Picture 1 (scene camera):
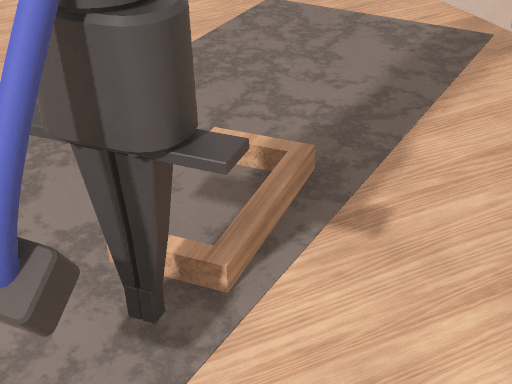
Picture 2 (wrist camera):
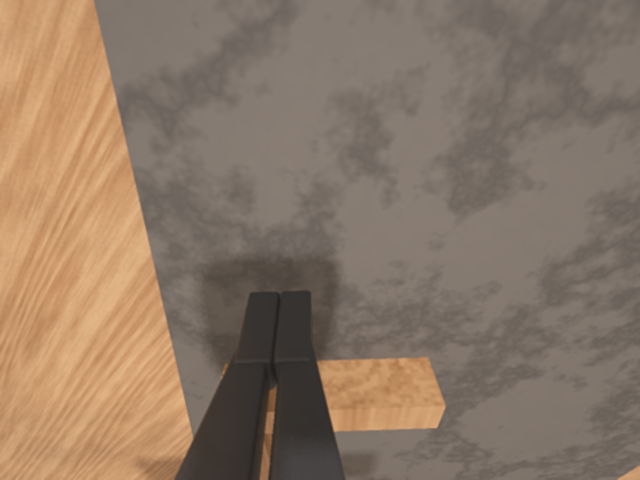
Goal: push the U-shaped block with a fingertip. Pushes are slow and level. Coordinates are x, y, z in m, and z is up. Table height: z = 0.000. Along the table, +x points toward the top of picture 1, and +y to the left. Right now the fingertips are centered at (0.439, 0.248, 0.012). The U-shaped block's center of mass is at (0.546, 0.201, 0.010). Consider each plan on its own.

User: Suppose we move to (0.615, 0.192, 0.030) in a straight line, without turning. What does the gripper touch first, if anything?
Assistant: The U-shaped block

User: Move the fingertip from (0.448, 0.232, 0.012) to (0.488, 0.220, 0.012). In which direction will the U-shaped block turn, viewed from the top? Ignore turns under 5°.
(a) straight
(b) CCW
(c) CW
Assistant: a

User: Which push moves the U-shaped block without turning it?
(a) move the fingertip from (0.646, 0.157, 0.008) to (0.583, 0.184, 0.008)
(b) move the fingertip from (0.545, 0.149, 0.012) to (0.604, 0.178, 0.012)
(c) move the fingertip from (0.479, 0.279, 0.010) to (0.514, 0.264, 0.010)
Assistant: (a)

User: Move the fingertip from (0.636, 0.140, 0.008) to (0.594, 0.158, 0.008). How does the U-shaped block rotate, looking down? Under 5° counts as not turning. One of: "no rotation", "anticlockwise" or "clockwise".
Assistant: no rotation

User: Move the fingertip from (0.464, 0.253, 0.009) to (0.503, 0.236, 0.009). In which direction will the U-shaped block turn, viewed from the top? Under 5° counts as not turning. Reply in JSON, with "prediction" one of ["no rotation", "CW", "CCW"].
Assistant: {"prediction": "no rotation"}

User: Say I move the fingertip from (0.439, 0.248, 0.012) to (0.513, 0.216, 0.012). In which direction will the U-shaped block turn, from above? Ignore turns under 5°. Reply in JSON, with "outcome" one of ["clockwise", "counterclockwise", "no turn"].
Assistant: {"outcome": "no turn"}
